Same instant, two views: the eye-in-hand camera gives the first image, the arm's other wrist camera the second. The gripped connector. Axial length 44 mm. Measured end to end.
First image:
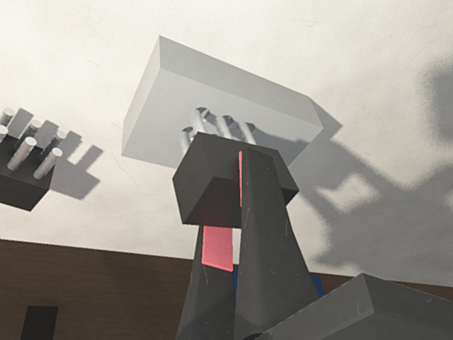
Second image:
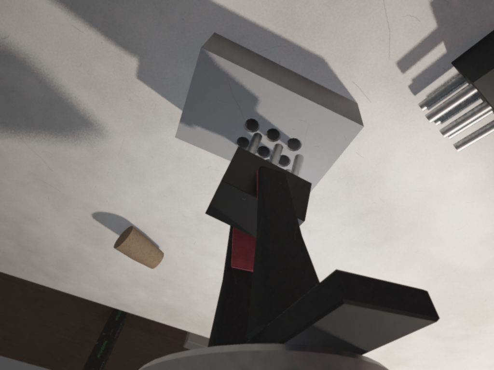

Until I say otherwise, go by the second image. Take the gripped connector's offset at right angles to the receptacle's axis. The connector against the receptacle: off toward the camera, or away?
away
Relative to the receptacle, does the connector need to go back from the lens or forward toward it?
Forward toward the lens, 3.8 mm.
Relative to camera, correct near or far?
Near
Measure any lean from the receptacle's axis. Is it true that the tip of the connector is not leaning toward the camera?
No
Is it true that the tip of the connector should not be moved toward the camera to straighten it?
Yes
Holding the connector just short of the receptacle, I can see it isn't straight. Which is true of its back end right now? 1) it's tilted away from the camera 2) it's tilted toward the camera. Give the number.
1
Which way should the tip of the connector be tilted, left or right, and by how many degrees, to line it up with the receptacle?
Left, 7 degrees
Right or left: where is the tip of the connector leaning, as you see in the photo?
right
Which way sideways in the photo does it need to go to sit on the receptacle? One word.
left
